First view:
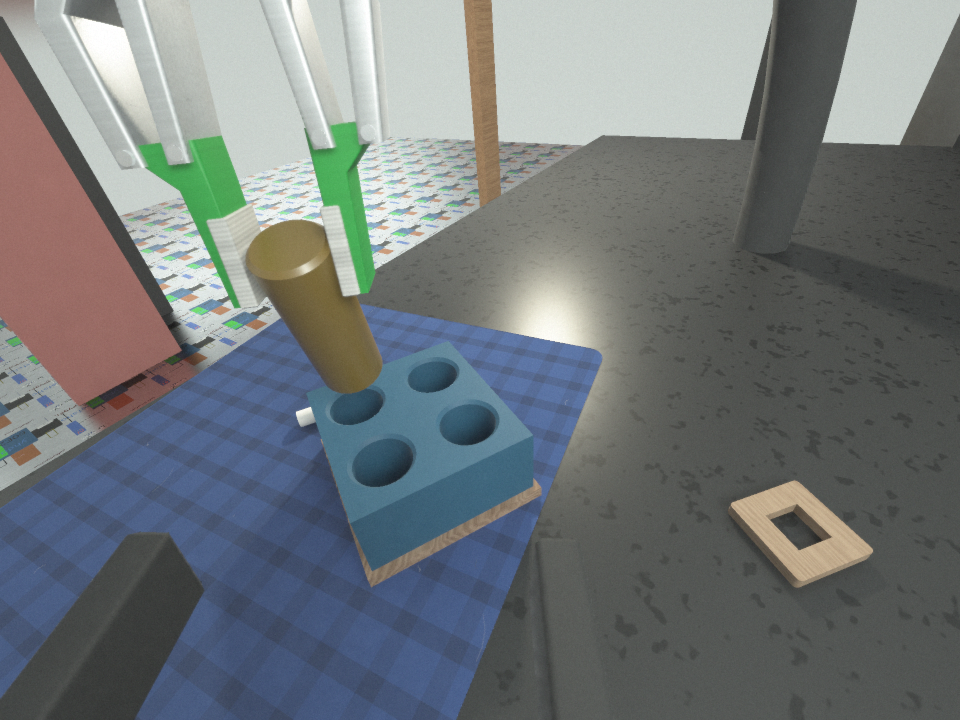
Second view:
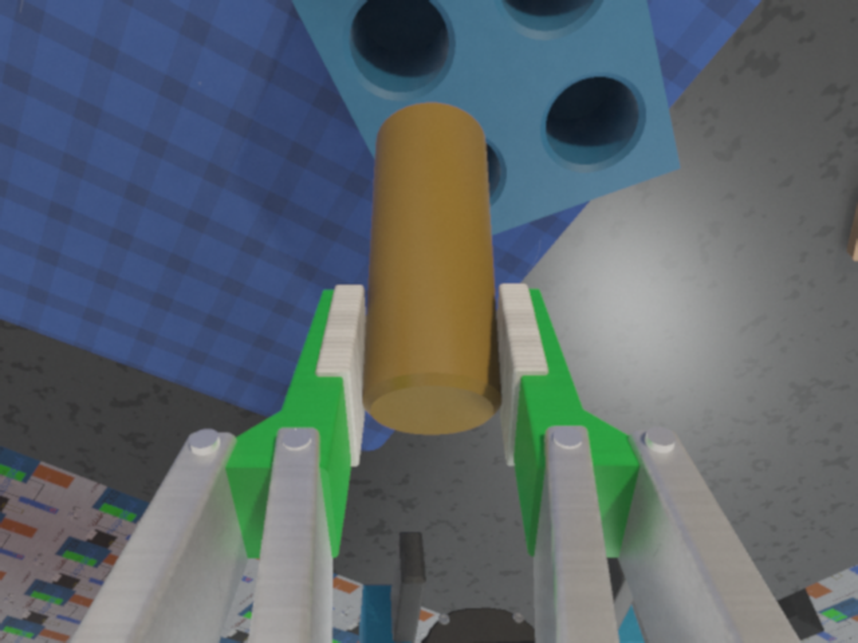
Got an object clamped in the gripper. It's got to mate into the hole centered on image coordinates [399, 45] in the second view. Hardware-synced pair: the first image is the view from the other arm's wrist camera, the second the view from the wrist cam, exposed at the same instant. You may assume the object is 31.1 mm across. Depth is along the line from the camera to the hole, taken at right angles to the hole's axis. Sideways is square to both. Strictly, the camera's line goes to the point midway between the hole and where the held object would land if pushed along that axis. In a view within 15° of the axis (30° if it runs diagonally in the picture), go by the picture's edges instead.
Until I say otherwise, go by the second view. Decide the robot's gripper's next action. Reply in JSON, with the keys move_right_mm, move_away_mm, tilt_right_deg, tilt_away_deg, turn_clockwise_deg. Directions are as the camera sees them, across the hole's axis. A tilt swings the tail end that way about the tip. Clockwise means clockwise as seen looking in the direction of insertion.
{"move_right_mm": -10.7, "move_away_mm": -14.4, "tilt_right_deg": -1, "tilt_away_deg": -19, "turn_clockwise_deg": 0}
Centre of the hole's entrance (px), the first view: [355, 403]
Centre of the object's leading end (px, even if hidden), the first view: [353, 369]
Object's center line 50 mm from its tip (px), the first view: [319, 305]
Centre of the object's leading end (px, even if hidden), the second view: [430, 141]
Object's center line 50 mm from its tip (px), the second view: [431, 287]
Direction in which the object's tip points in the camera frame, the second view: [0.00, -0.86, 0.51]
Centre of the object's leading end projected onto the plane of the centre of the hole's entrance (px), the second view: [430, 92]
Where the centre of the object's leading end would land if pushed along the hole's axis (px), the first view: [369, 419]
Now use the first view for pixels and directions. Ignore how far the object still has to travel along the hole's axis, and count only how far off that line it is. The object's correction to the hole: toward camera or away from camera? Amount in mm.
Away from camera, 17.3 mm.
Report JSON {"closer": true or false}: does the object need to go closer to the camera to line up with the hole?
{"closer": false}
